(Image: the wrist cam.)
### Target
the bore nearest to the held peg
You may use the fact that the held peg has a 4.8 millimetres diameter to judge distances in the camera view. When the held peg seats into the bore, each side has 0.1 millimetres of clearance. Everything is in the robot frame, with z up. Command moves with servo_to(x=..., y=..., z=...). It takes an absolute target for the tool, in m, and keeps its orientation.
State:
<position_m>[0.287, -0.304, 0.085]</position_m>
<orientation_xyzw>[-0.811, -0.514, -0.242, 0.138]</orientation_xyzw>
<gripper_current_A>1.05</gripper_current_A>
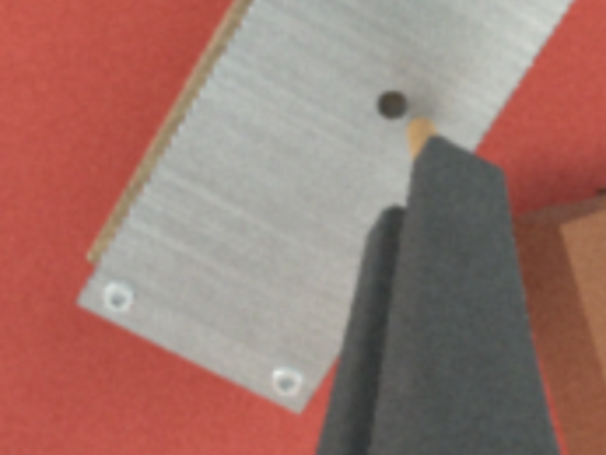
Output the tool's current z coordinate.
0.085 m
